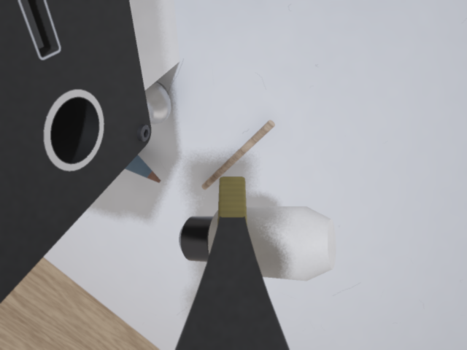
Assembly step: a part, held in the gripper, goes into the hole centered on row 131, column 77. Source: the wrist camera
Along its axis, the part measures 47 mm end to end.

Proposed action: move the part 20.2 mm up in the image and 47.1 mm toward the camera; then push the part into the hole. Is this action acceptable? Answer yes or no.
No. Tilt the part's rear end 12 degrees down in the image and 15 degrees away from the camera, pivoting on its leading end. Then make that move, and slide it straight in.
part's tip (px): (187,238)
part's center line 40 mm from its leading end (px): (305,242)
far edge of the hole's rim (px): (97,140)
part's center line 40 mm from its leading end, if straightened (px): (306,271)
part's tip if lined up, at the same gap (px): (139,144)
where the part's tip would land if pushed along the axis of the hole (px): (146,226)
